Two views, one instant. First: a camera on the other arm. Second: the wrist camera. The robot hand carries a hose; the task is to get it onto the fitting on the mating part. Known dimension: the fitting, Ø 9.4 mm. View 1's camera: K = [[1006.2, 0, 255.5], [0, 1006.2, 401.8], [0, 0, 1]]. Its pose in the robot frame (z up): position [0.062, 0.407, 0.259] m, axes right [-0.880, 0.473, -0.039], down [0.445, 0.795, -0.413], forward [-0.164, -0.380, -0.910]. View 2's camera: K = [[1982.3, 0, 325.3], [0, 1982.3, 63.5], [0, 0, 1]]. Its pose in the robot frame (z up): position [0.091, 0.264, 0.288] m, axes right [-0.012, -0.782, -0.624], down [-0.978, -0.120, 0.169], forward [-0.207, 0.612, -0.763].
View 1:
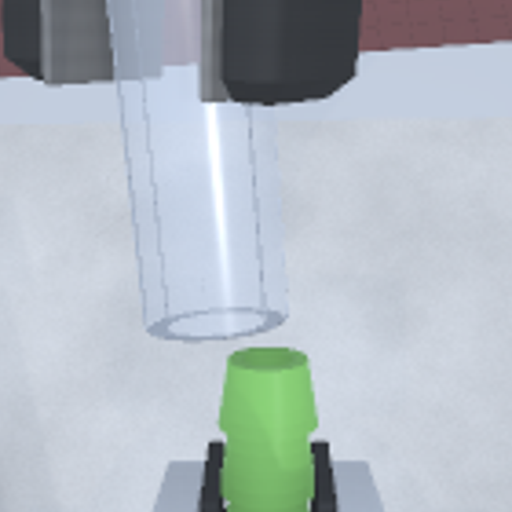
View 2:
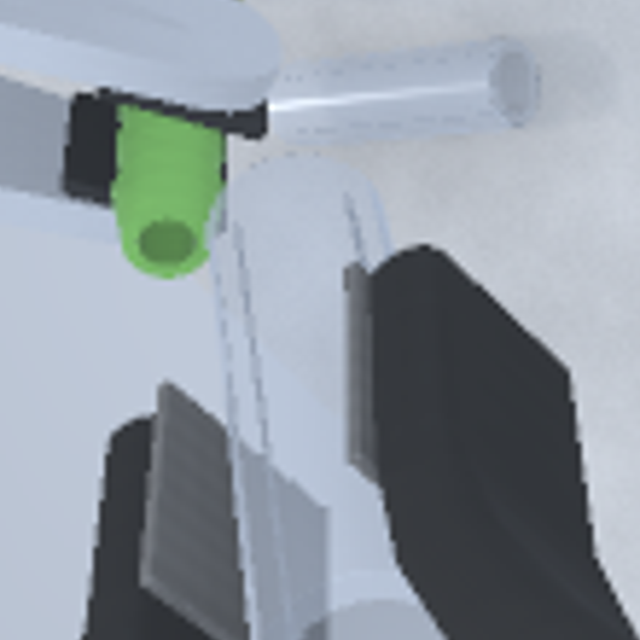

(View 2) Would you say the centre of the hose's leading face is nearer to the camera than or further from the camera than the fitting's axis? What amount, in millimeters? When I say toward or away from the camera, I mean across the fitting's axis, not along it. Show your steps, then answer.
View 2: leading end at x=296, y=228, fitting at x=167, y=242
View 1: leading end at x=216, y=323, fitting at x=268, y=358
Let g be the gap along the axis, d the offset away from view 2's camera, and s the offset to the right in view 2
s ≈ 10.3 mm
In view 2 it looks -1.4 mm out along the axis: 0.61 g + 0.79 d - 0.04 s = -1.4
In view 1 it looks 3.5 mm out along the axis: 0.95 g + 0.1 d + 0.29 s = 3.5
Solving: g = 0.7 mm, d = -1.8 mm
So: nearer, 1.8 mm
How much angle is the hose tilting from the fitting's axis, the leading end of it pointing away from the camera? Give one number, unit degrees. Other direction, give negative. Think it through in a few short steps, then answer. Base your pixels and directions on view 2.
Leading end at x=296, y=228
30 mm back along its center line: x=342, y=483
If it were straight, that would be at x=312, y=502
The difference has a component of 17.7 px nearer to the camera
At about 10.87 px/mm, that's 17.7 / 10.87 = 1.6 mm
Its rear end leans asin(1.6 / 30) = 3° that way, so its leading end points further from the camera
So: 3
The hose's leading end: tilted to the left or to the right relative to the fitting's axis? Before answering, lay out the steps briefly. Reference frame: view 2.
Leading end at x=296, y=228
30 mm back along its center line: x=342, y=483
If it were straight, that would be at x=312, y=502
The difference has a component of 28.9 px to the right
At about 14.99 px/mm, that's 28.9 / 14.99 = 1.9 mm
Its rear end leans asin(1.9 / 30) = 4° that way, so its leading end points to the left
So: left
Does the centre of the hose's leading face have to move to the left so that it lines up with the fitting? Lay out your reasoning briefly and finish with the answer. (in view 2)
Leading end at x=296, y=228, fitting at x=167, y=242
Gap along the axis ≈ 0.7 mm
Pushed straight on, it lands at x=296, y=222
Its miss has a component of 129.1 px to the right
Scale that way ≈ 12.53 px/mm
Offset = 129.1 / 12.53 = 10.3 mm
So: yes
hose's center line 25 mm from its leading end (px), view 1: x=192, y=58
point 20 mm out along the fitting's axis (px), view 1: x=267, y=131
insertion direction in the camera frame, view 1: [0.01, 0.94, 0.35]
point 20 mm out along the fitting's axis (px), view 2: x=162, y=414
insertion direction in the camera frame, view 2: [-0.05, -0.54, 0.84]
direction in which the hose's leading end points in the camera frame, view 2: [-0.11, -0.49, 0.86]
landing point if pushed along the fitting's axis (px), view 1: x=217, y=330
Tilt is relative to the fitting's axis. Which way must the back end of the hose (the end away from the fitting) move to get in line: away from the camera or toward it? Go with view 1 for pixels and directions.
Toward it
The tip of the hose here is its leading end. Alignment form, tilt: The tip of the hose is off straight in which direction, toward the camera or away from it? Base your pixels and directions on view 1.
The tip is off straight by 3° toward the camera.
